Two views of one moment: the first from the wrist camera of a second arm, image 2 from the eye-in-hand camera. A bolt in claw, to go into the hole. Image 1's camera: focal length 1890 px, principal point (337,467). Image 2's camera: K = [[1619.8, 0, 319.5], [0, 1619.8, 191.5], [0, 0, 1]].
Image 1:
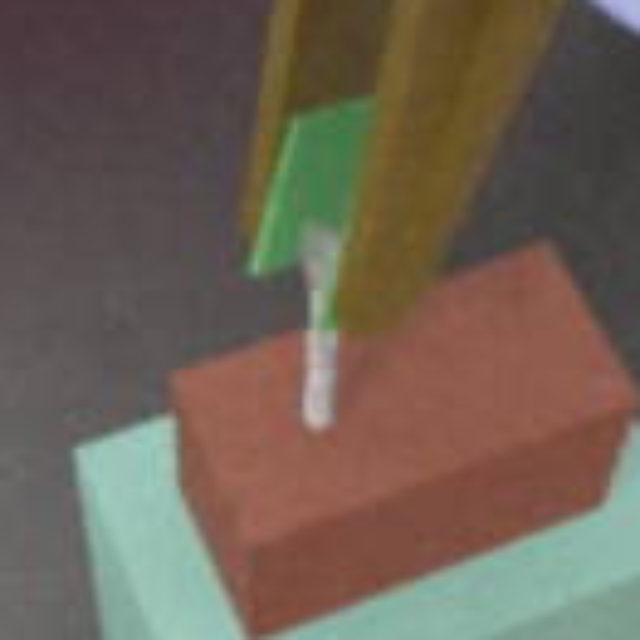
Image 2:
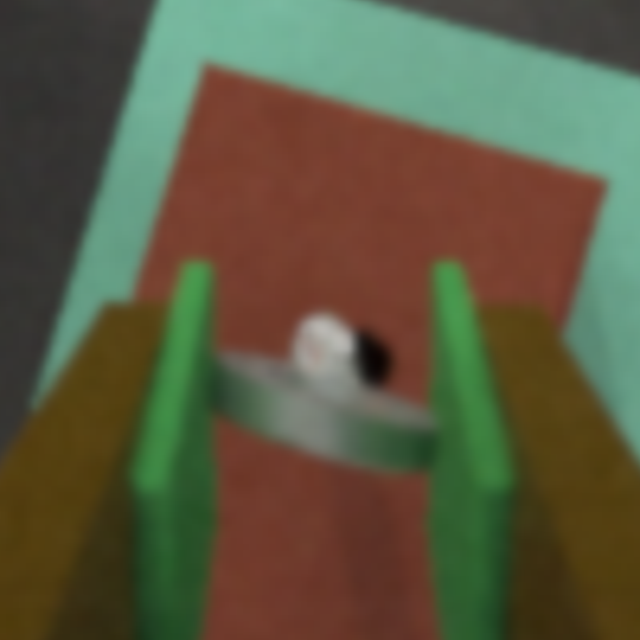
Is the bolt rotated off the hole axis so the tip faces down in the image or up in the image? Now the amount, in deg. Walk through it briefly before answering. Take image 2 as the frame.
Tip at (323,343)
30 mm back along its center line: (323,405)
If it were straight, that would be at (270,359)
The difference has a component of 45.8 px down in the image
At about 19.36 px/mm, that's 45.8 / 19.36 = 2.4 mm
Its rear end leans asin(2.4 / 30) = 5° that way, so its tip points up in the image
Answer: 5° up

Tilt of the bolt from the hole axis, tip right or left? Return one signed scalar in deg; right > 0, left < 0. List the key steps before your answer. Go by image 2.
Tip at (323,343)
30 mm back along its center line: (323,405)
If it were straight, that would be at (270,359)
The difference has a component of 52.6 px right
At about 19.14 px/mm, that's 52.6 / 19.14 = 2.7 mm
Its rear end leans asin(2.7 / 30) = 5° that way, so its tip points left
Answer: -5

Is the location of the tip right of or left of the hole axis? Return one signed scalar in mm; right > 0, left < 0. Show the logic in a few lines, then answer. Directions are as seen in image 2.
Tip at (323,343), hole at (360,364)
Gap along the axis ≈ 1.3 mm
Pushed straight in, it lands at (325,342)
Its miss has a component of 35.3 px left
Scale that way ≈ 14.02 px/mm
Offset = 35.3 / 14.02 = 2.5 mm
Answer: -2.5

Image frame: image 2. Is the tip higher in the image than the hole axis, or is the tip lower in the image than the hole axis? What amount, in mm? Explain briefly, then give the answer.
Tip at (323,343), hole at (360,364)
Gap along the axis ≈ 1.3 mm
Pushed straight in, it lands at (325,342)
Its miss has a component of 21.2 px up in the image
Scale that way ≈ 14.12 px/mm
Offset = 21.2 / 14.12 = 1.5 mm
Answer: 1.5 mm higher

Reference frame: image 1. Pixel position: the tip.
(318,416)

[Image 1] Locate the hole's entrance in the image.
(314,403)

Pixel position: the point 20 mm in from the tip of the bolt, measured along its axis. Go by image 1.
(323,328)

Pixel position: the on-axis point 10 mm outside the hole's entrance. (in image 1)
(317,367)

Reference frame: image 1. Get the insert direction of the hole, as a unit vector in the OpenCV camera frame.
[-0.04, 0.48, 0.88]

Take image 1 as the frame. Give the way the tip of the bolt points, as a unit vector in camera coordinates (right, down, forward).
[-0.04, 0.58, 0.81]

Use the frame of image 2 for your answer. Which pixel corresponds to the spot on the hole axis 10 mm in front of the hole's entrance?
(349,370)

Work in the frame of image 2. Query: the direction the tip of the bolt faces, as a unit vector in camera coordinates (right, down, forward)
[0.00, -0.01, 1.00]

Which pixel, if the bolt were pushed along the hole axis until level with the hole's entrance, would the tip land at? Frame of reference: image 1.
(318,420)

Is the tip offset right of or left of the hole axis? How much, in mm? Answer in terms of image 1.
0.7 mm right
